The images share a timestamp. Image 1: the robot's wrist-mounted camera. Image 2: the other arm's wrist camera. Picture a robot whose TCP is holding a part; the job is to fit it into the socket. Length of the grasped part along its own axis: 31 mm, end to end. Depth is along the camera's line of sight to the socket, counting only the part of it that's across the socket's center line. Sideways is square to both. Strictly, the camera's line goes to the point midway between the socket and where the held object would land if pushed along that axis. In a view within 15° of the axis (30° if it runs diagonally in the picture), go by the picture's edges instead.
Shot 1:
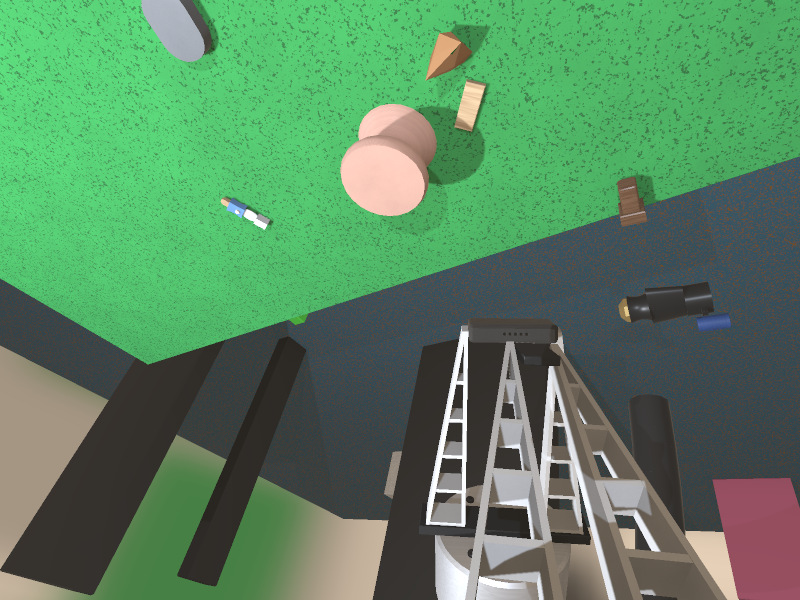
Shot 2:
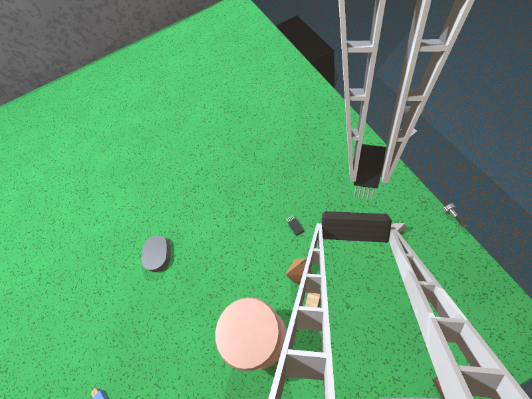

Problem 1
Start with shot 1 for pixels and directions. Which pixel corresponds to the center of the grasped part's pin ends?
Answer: (522, 343)
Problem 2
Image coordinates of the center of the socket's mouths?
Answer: (515, 334)
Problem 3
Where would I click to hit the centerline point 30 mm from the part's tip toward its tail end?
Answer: (541, 360)
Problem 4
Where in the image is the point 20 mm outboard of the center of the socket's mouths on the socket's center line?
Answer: (521, 344)
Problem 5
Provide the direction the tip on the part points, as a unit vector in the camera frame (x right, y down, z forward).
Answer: [0.02, -0.12, 0.99]
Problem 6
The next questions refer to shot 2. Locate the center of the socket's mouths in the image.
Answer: (358, 214)
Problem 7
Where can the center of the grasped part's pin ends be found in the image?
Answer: (362, 198)
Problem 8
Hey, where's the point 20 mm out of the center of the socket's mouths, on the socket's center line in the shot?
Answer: (361, 183)
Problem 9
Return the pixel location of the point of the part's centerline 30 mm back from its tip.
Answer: (373, 148)
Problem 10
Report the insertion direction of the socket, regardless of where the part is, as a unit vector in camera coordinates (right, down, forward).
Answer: [0.00, 0.94, 0.34]
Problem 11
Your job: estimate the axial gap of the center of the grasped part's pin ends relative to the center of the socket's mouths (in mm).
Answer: 11 mm
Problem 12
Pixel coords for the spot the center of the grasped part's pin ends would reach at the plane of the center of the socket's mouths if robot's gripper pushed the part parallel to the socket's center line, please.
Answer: (361, 215)
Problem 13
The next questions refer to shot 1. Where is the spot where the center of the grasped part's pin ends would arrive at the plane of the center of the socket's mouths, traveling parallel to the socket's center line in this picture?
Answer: (518, 337)
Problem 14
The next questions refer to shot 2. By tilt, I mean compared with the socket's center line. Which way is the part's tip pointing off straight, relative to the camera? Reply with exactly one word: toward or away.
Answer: toward
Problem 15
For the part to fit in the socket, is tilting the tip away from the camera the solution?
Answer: Yes
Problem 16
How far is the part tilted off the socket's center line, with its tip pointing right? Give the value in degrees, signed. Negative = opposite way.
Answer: -5.0
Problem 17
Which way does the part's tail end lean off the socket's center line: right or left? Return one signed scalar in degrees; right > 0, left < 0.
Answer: 5.0
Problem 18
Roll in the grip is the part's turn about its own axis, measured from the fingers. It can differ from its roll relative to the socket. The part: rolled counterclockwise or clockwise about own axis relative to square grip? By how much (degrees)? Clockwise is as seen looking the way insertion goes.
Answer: counterclockwise, 0.1°
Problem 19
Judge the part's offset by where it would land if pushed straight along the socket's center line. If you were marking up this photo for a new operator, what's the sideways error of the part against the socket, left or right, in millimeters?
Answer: Right, 2 mm
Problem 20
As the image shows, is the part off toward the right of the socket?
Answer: Yes
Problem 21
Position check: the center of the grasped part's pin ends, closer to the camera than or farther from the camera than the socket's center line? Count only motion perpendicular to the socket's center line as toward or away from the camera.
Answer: closer
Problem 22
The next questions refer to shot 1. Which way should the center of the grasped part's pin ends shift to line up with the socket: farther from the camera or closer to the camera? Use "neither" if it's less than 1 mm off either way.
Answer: closer
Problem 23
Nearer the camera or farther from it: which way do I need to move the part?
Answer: Nearer the camera.
